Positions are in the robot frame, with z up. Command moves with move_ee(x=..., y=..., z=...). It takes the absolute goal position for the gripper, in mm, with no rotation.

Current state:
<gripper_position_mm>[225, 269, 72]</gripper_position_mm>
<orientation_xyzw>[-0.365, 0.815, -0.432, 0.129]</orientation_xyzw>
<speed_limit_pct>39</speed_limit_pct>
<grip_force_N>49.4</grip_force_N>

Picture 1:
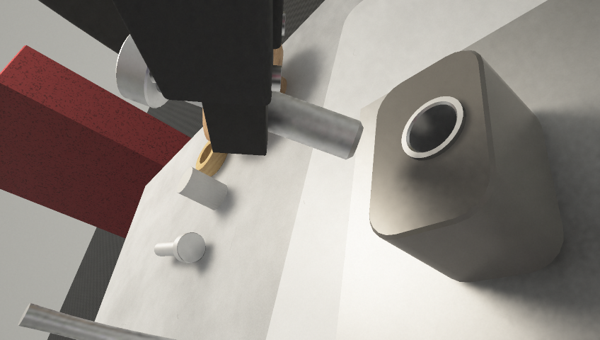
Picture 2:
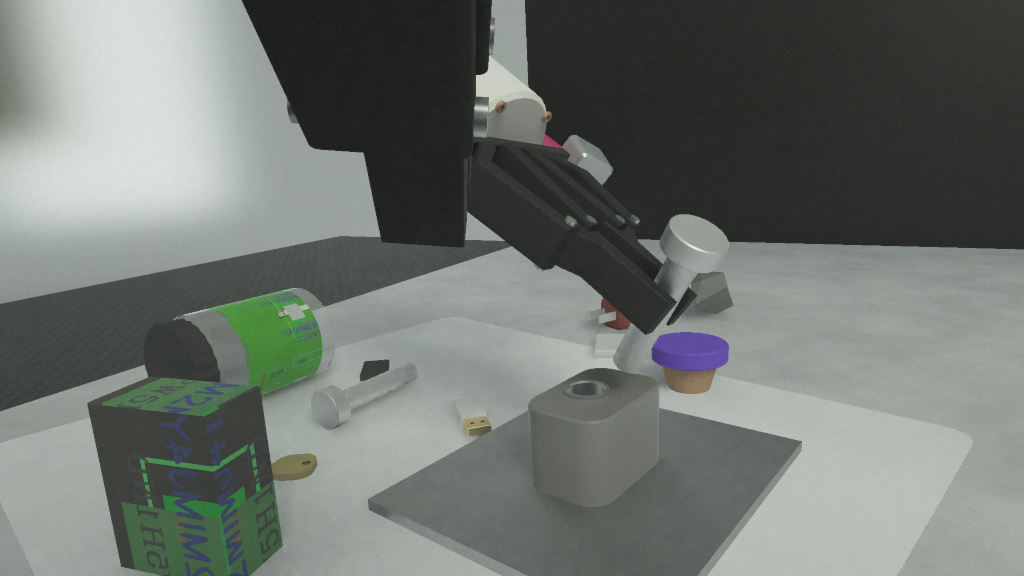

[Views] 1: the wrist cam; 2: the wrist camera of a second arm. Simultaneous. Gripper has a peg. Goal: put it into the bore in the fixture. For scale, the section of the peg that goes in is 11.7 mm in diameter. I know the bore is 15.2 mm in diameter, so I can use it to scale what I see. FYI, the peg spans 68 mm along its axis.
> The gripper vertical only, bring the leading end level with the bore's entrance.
move_ee(x=225, y=269, z=60)
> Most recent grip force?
49.4 N
